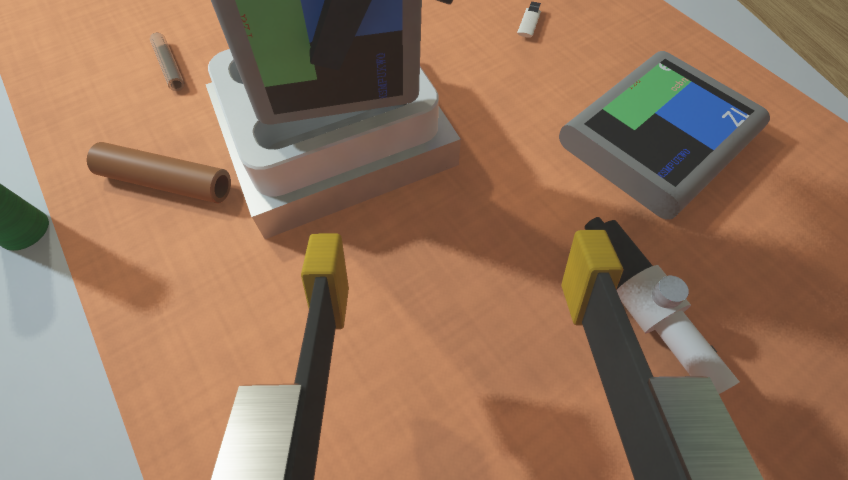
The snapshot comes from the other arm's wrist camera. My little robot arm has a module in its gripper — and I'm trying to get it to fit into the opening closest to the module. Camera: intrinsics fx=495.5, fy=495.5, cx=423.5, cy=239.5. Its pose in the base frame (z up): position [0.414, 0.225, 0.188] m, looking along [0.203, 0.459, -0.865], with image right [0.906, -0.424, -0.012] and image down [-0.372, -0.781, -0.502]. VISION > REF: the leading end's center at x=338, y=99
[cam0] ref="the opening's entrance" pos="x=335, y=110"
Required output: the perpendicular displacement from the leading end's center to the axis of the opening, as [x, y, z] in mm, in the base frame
[-1.4, 4.3, 0.0]
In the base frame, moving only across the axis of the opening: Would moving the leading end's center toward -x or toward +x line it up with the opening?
-x
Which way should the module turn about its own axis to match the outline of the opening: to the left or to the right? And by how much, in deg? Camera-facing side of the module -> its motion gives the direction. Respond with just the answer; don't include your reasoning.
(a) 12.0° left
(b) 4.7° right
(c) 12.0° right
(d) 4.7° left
c
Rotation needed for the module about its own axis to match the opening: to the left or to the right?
Right
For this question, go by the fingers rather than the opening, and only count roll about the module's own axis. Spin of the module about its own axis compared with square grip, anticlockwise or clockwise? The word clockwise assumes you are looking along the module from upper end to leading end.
Anticlockwise
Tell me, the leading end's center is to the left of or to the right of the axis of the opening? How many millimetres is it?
2 mm right
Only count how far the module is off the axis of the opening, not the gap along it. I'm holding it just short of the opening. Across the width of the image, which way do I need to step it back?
To the left.
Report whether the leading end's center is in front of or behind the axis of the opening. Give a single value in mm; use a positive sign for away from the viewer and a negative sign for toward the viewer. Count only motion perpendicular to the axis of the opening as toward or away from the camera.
-4
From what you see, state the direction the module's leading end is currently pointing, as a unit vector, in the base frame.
[-0.02, 0.05, -1.00]
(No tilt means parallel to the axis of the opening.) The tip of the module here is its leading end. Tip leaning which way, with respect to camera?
Away from the camera.
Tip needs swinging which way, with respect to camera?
Toward the camera.
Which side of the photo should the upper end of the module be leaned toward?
The left.
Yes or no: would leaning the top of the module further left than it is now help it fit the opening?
yes
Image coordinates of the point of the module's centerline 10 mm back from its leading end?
x=335, y=80
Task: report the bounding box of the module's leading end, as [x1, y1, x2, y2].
[254, 75, 418, 124]
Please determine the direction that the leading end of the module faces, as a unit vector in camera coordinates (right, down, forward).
[-0.03, 0.47, 0.88]
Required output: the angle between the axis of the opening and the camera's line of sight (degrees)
45.8
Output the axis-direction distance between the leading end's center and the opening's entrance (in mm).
9
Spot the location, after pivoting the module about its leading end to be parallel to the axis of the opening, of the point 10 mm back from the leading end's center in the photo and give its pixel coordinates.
x=334, y=79
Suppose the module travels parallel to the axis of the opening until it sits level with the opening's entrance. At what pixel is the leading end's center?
x=342, y=116
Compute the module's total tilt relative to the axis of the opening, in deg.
3.2
